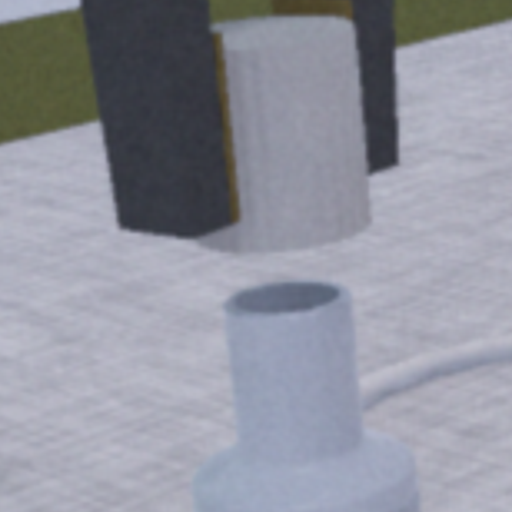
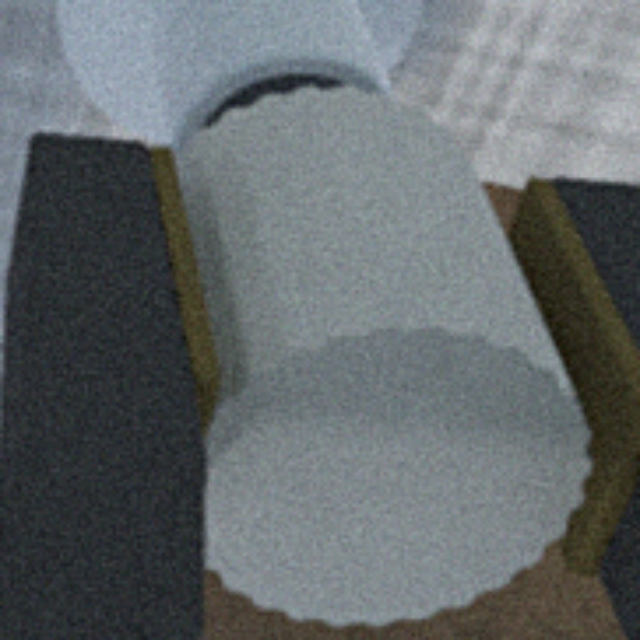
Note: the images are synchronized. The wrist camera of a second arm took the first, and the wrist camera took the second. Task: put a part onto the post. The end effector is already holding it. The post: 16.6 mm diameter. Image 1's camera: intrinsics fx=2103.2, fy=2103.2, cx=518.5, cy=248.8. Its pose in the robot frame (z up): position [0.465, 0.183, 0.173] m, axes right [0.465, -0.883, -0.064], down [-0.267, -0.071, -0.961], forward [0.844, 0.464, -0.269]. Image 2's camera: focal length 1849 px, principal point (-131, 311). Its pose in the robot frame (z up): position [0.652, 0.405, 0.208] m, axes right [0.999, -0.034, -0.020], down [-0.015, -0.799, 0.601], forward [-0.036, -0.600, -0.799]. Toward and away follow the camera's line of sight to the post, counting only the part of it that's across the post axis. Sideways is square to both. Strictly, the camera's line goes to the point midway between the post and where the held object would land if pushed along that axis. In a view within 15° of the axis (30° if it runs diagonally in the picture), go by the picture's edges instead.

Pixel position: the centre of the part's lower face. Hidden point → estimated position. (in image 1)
(282, 229)

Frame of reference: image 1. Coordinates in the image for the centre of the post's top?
(287, 297)

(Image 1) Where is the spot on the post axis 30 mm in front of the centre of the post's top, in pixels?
(264, 67)

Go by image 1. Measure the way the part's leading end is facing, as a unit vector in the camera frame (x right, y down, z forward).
[0.07, 0.96, 0.27]

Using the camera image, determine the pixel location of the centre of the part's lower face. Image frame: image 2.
(308, 232)

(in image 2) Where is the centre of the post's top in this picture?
(287, 156)

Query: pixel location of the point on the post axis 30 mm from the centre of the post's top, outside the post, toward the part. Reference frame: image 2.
(370, 430)

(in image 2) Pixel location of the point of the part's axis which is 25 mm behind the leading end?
(381, 481)

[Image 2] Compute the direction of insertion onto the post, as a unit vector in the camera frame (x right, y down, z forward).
[0.02, -0.60, 0.80]

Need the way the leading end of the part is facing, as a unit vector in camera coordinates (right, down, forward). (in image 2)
[0.02, -0.60, 0.80]

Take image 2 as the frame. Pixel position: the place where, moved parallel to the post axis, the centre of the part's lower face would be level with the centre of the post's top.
(286, 160)

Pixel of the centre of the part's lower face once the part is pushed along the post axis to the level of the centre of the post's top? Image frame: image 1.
(289, 297)

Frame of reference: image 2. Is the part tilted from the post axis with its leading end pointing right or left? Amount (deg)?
right, 0.2°

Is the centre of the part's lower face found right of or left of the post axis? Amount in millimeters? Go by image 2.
left, 0.1 mm

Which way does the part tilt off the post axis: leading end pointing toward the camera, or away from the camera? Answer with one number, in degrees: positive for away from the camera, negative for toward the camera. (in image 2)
0.2
